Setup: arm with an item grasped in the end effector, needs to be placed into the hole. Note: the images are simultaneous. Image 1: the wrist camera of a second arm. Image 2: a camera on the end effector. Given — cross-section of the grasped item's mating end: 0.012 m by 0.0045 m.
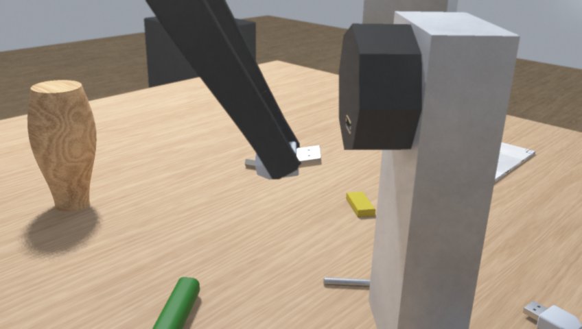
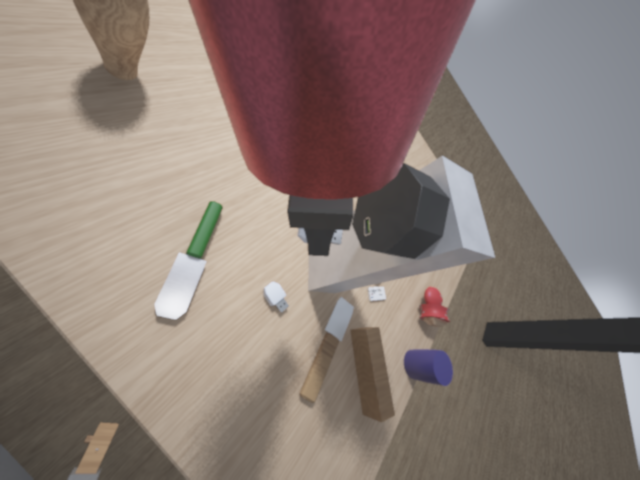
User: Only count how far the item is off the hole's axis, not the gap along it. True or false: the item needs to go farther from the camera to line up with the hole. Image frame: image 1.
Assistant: True

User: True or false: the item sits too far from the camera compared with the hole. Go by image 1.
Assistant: False

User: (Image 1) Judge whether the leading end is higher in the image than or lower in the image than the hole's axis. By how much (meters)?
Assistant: Lower, 0.0156 m

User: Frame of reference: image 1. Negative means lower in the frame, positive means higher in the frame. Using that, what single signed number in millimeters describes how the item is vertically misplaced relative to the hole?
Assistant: -15.6 mm

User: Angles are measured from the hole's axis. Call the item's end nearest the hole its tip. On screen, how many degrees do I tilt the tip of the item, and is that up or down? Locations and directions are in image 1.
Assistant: 8°, down

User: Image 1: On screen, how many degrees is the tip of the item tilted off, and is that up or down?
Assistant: 8°, up

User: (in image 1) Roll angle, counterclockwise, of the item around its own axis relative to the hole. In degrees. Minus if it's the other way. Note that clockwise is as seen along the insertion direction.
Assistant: -9

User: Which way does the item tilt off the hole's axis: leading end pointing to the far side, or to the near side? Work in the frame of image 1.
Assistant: Near side

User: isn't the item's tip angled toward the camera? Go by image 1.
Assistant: yes

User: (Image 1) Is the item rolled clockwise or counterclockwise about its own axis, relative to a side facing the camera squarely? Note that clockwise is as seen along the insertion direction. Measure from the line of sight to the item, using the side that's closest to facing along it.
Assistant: Clockwise

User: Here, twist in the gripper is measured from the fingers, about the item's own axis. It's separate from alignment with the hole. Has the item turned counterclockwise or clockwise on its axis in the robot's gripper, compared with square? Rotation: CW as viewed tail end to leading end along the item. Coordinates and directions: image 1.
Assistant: Clockwise

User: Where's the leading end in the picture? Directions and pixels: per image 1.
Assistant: [320, 155]

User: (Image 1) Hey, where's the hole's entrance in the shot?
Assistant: [348, 124]

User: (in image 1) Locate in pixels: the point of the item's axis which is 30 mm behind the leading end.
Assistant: [262, 163]

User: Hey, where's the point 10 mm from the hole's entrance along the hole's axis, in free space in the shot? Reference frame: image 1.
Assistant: [329, 124]

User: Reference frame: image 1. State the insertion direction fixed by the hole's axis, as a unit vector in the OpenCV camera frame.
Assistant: [1.00, 0.00, 0.08]

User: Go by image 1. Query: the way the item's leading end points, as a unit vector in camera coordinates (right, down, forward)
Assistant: [0.99, -0.14, -0.06]

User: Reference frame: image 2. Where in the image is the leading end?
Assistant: [340, 237]

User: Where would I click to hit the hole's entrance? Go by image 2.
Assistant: [367, 226]

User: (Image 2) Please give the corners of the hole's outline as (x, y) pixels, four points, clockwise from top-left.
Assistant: [364, 220], [368, 217], [370, 233], [365, 235]

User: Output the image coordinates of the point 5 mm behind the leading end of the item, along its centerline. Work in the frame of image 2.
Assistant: [334, 235]

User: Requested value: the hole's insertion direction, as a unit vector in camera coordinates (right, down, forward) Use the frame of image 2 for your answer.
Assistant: [0.85, 0.19, 0.50]

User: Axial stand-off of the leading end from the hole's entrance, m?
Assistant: 0.0144 m

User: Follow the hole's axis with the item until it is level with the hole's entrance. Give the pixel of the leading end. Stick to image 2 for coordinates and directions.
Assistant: [355, 240]

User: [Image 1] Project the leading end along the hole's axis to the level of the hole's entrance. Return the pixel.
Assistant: [348, 154]

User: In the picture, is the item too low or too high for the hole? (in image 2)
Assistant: It's too low in the picture.

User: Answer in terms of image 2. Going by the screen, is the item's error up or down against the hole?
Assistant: The error is down on the screen.
